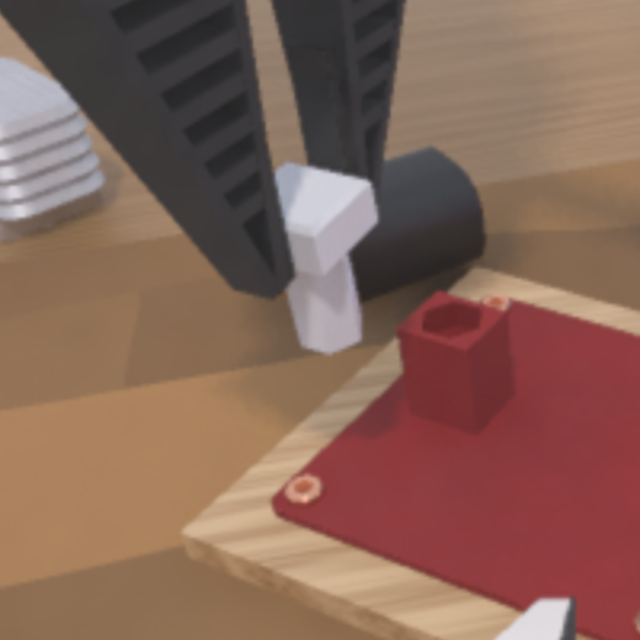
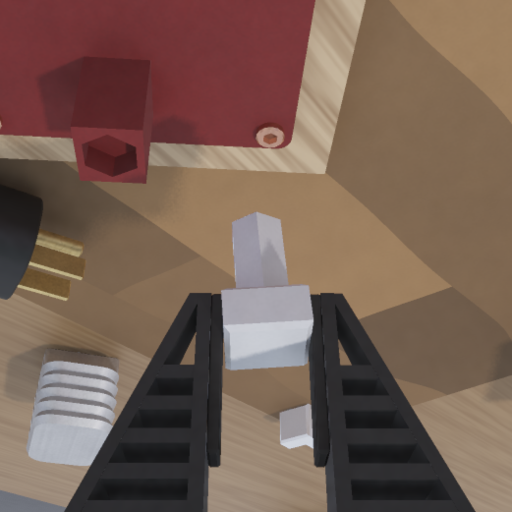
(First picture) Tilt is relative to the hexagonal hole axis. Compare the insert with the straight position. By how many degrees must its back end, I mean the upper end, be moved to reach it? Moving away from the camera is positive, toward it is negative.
+4°

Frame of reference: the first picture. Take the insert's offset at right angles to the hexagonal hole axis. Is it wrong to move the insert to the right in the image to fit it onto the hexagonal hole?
No

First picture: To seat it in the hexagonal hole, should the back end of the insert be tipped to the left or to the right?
right

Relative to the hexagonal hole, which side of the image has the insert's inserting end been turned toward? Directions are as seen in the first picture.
Right

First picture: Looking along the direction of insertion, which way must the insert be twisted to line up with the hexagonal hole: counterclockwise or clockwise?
clockwise

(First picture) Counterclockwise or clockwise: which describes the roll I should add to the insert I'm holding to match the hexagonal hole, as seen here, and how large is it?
Clockwise, 4°.

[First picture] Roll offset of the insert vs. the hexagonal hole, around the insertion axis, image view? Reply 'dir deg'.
ccw 4

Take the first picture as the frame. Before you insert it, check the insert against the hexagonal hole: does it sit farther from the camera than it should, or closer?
Closer
